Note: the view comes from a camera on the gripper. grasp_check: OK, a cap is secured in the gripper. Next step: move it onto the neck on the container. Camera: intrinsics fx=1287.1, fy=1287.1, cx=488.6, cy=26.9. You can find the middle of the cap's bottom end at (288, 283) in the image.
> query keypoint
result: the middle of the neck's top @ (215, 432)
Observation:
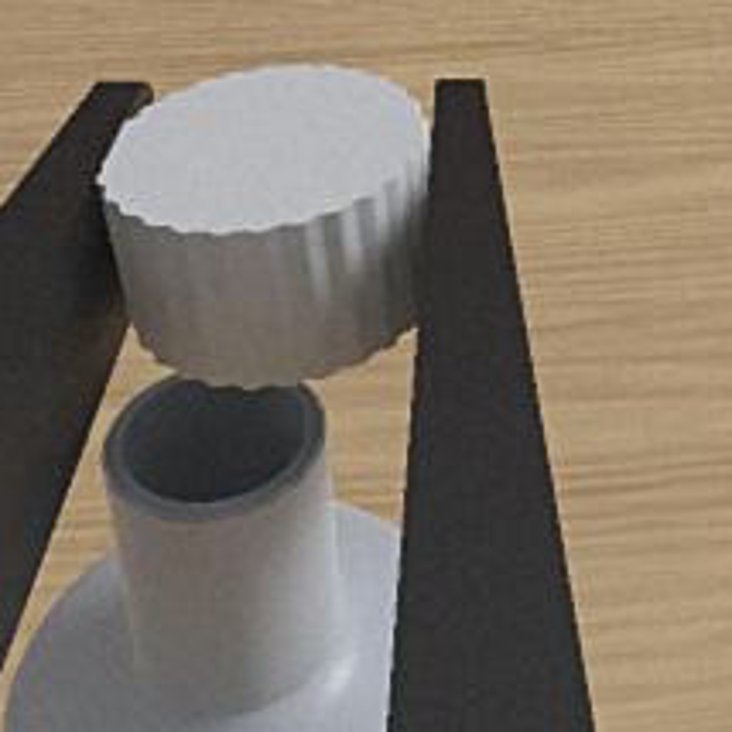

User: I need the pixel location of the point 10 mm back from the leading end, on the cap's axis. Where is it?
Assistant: (267, 161)
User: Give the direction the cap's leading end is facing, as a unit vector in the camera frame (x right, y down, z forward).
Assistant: [0.07, 0.90, 0.43]
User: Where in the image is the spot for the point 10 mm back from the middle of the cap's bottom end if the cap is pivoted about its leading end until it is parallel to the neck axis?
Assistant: (277, 161)
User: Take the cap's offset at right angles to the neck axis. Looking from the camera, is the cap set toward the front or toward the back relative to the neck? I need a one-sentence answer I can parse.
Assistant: It is set toward the back.
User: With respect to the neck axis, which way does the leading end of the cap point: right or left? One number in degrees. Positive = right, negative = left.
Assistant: 4
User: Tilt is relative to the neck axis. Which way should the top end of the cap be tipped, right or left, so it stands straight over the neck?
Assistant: It should be tipped right.
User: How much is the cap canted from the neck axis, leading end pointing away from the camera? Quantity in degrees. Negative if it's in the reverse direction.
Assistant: -1
